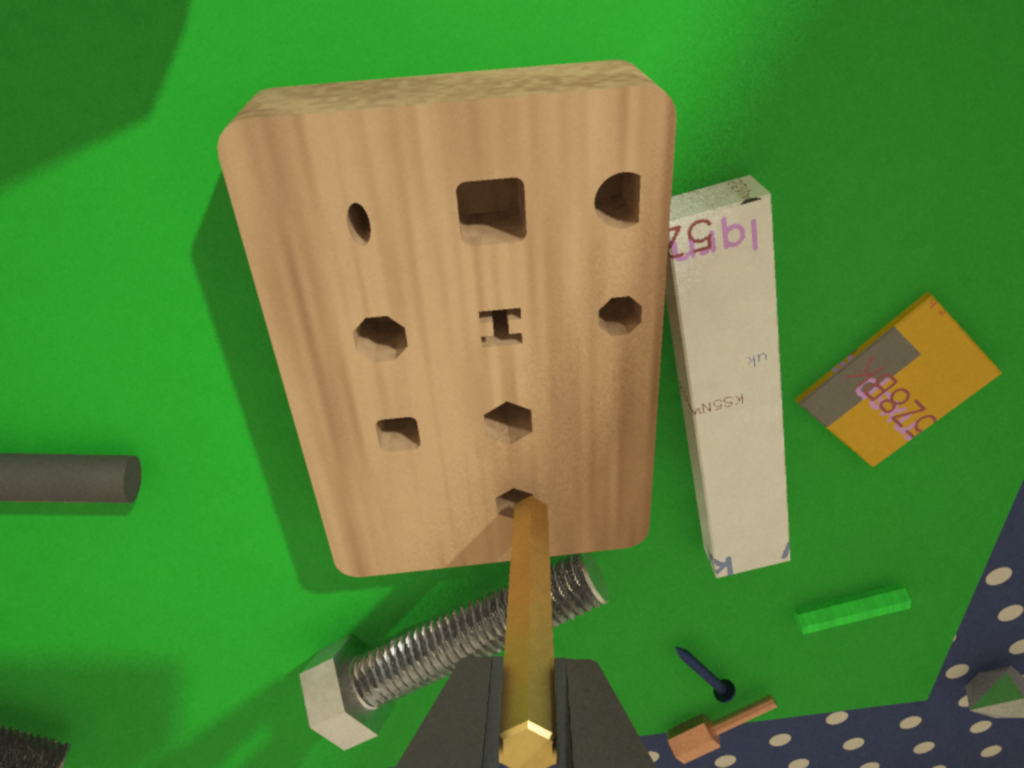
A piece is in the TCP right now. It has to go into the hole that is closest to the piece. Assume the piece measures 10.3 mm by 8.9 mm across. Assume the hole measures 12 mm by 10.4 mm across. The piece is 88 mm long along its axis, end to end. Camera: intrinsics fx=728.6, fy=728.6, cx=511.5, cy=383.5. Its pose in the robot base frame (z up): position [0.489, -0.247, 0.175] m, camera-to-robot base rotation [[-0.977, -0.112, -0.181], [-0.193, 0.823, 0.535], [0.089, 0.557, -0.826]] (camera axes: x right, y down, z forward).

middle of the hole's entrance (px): (514, 504)
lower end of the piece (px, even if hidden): (530, 512)
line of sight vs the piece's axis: 24°
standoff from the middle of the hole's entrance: 4.6 mm
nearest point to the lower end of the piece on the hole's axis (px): (516, 515)
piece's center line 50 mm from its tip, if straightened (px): (556, 675)
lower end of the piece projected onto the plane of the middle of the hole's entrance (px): (529, 500)
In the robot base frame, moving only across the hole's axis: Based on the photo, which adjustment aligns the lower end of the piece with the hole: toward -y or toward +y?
+y
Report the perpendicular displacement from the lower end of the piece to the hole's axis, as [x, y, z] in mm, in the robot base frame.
[3.7, 1.8, 0.0]
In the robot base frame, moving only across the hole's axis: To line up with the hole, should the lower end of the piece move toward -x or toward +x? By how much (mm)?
+x, 3.7 mm
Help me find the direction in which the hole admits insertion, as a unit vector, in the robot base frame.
[0.00, 0.00, -1.00]
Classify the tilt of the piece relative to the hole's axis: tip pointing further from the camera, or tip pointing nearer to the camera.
further
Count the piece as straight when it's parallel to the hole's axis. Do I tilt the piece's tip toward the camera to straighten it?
Yes.
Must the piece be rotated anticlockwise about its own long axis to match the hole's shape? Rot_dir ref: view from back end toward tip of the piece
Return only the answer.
yes
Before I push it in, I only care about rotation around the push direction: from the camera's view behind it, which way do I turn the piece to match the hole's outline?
Counterclockwise
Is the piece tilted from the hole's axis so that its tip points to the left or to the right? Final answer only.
right
